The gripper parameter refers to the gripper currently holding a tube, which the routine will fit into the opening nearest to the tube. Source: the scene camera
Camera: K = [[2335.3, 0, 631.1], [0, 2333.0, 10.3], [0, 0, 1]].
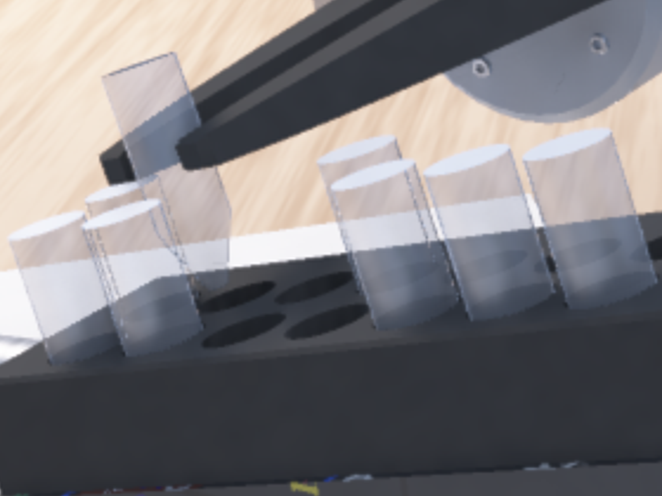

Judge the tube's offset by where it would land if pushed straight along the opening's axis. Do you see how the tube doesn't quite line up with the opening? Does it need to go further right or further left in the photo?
It needs to go further right.

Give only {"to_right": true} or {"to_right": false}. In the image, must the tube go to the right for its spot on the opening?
{"to_right": true}

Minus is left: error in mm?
-2.7 mm

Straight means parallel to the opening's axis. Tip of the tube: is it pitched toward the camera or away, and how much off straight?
Toward, 8.6°

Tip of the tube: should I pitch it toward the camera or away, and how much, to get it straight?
Away, 8.6°
